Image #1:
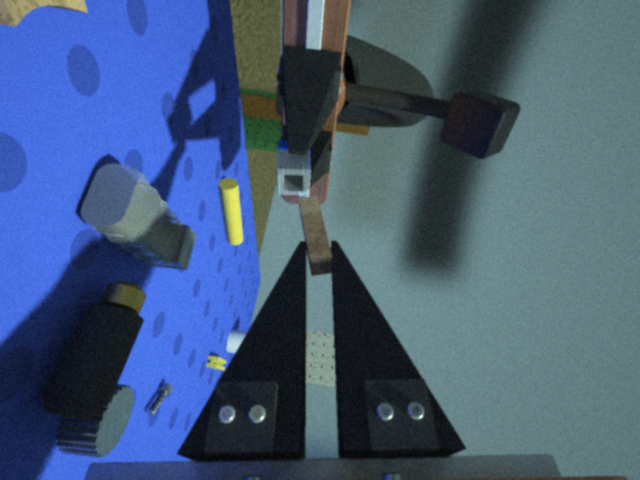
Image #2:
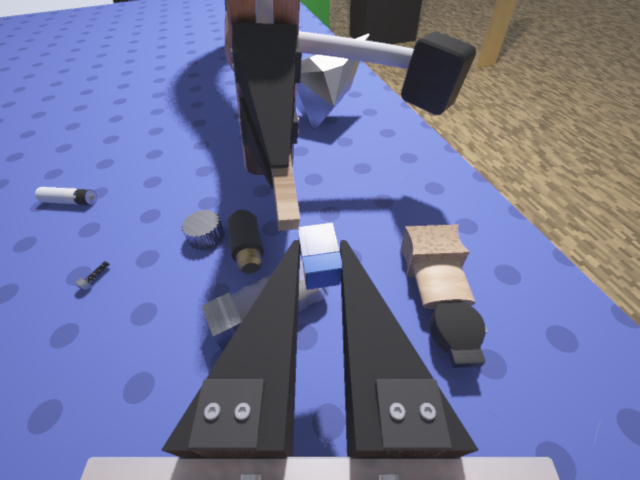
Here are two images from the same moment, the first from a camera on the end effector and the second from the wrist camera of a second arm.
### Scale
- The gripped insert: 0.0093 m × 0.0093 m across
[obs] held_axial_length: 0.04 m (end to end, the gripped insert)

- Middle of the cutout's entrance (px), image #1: x=293, y=183
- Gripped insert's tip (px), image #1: x=308, y=203
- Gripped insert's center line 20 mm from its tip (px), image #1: x=314, y=233
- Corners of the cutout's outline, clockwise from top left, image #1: x=283, y=174, x=304, y=175, x=303, y=191, x=283, y=190
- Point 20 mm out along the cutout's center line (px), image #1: x=293, y=213
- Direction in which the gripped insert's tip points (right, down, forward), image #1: [-0.17, -0.76, 0.63]
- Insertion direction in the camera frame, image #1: [-0.05, -0.76, 0.64]
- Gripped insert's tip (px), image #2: x=289, y=224
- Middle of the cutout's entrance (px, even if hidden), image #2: x=315, y=234
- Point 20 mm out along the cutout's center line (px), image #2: x=308, y=202
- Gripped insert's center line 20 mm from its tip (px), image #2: x=284, y=188
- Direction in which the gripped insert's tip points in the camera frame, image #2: [0.16, 0.88, -0.44]
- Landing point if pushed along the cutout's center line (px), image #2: x=289, y=228
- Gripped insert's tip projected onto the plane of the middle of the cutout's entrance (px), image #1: x=308, y=201

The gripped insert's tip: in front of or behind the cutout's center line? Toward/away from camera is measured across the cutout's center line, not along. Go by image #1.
Behind

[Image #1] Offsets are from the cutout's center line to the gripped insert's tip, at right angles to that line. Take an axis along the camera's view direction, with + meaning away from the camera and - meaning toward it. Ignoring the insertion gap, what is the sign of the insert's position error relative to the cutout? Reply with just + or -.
+

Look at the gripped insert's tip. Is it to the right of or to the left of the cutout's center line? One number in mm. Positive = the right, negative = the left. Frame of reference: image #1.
7

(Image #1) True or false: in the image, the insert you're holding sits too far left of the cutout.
False

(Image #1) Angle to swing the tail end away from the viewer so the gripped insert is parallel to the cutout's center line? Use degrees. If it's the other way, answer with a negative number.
0

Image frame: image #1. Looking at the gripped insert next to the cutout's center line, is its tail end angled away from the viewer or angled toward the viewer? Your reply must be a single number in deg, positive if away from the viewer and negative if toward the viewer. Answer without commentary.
0

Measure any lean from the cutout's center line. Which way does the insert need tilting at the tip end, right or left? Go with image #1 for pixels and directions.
Right

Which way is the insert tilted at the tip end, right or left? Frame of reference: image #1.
Left

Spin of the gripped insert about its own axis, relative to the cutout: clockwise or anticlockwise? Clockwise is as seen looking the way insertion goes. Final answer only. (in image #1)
Anticlockwise

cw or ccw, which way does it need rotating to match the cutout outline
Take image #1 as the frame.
cw

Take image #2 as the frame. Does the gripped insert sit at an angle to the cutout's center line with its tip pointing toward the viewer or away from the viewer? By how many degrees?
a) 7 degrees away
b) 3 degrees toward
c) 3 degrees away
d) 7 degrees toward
a

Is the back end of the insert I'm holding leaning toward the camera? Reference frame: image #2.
Yes.

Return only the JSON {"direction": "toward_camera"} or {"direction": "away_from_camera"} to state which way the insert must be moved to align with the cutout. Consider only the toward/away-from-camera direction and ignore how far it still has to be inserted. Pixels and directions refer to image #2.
{"direction": "away_from_camera"}

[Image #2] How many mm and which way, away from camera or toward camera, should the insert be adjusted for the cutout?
8 mm away from the camera.
